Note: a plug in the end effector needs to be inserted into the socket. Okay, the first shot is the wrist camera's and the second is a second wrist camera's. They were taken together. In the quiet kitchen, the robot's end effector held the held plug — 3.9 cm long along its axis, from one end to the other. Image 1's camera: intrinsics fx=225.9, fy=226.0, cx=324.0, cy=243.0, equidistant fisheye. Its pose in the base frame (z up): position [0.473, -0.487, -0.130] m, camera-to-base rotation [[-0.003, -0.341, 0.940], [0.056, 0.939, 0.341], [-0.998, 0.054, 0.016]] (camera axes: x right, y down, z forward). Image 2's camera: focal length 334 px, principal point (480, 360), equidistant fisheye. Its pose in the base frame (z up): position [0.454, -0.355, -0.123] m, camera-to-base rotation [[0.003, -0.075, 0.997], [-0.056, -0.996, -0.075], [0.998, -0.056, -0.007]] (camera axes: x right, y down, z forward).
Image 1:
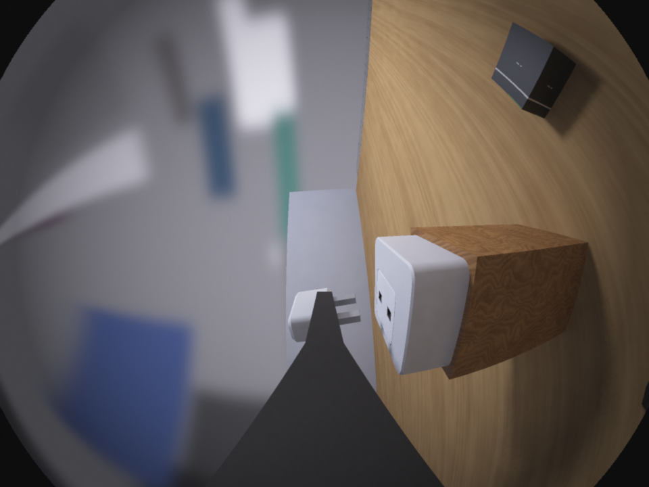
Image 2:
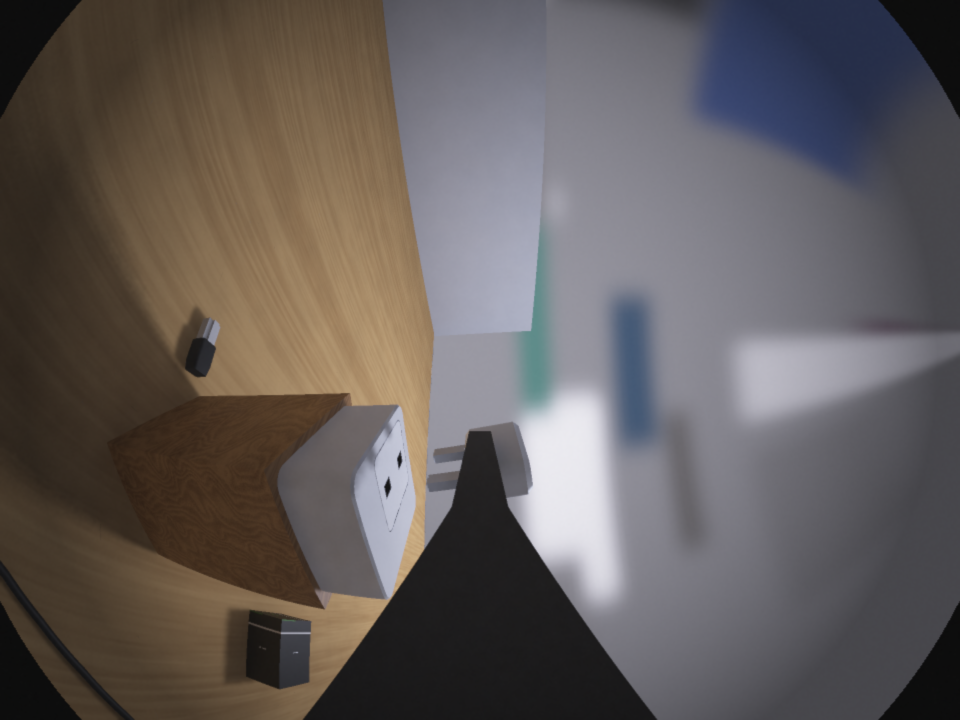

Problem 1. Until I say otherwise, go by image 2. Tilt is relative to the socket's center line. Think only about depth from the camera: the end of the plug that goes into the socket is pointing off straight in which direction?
Away from the camera
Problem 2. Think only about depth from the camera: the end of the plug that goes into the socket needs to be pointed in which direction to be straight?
Toward the camera
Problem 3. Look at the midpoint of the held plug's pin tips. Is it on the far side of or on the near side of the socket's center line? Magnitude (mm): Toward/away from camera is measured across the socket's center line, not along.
Far side, 1 mm
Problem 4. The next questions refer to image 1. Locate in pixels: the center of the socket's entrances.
(384, 304)
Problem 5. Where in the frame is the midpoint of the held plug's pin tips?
(358, 306)
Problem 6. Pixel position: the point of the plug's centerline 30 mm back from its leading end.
(308, 313)
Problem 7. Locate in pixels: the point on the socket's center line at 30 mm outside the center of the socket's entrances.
(333, 308)
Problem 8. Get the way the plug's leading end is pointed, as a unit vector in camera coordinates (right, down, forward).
[0.98, -0.17, -0.05]
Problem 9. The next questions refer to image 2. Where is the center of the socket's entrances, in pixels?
(394, 472)
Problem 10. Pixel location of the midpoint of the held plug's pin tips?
(431, 469)
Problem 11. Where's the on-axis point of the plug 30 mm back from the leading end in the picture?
(504, 457)
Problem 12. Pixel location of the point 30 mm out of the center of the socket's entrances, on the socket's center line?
(466, 471)
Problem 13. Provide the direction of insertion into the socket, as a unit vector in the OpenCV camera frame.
[-1.00, 0.06, 0.01]
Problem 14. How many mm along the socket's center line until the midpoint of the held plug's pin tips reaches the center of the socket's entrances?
15 mm
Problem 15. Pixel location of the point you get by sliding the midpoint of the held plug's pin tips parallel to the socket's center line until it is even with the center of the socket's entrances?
(395, 469)
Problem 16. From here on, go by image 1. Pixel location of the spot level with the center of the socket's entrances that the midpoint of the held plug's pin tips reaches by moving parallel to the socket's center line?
(383, 303)
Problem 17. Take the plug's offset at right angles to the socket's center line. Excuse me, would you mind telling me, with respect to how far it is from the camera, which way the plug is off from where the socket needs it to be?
Too far from the camera
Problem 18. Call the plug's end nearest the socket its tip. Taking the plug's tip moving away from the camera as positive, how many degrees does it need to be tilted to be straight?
4°
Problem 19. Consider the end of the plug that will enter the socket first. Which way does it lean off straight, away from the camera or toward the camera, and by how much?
Toward the camera, 4°
